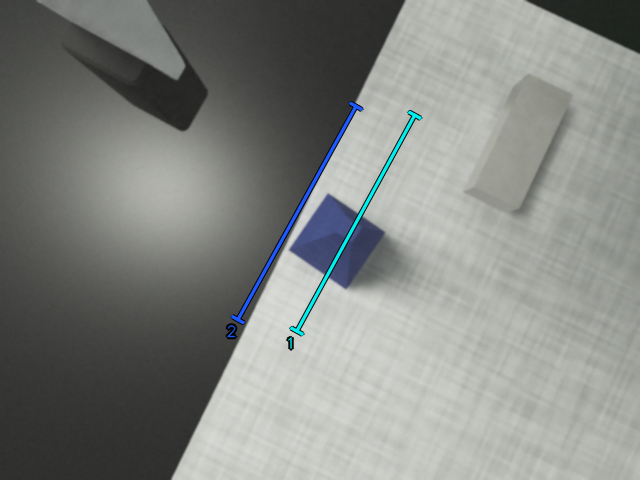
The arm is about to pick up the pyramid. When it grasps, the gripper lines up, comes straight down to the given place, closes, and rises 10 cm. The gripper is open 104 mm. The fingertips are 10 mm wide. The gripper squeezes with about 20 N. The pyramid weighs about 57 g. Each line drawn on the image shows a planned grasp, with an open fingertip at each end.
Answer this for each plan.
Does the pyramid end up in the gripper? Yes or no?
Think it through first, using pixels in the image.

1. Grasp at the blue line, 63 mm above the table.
Open fingertips: (237, 319) and (355, 106)
Way in: clear.
Between the pads: nothing. They close 8 mm to the side of it.
Answer: No
